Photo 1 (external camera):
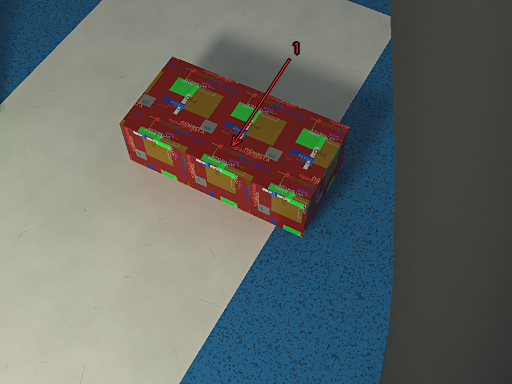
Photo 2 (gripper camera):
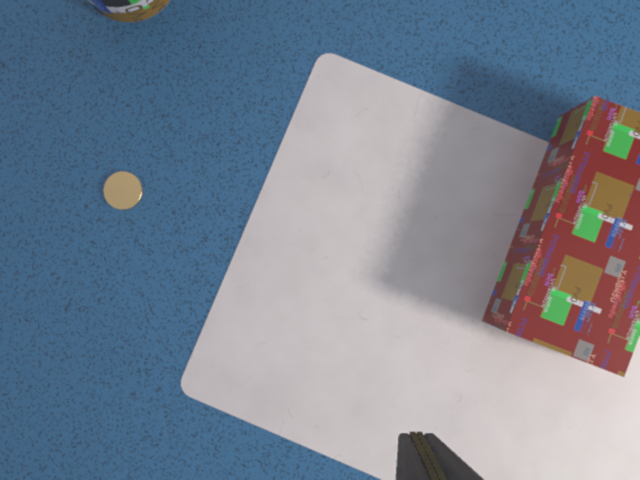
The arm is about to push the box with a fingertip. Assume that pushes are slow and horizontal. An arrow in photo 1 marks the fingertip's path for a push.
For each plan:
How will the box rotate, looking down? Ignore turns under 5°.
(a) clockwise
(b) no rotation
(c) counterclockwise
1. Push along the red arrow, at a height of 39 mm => a
